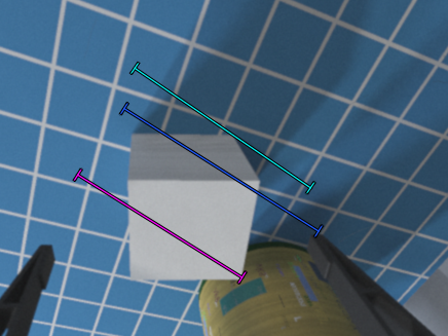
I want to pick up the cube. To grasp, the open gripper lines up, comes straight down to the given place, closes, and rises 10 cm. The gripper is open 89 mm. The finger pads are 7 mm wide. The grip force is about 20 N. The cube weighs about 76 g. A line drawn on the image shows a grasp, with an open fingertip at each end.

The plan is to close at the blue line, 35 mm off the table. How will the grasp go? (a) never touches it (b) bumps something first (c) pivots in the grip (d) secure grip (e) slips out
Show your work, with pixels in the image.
Open fingertips: (124, 108) and (318, 231)
Way in: clear.
The fingers overlap it by 8 mm from their tips.
They meet a corner or a slope.
That's too steep for friction to hold.
Answer: e
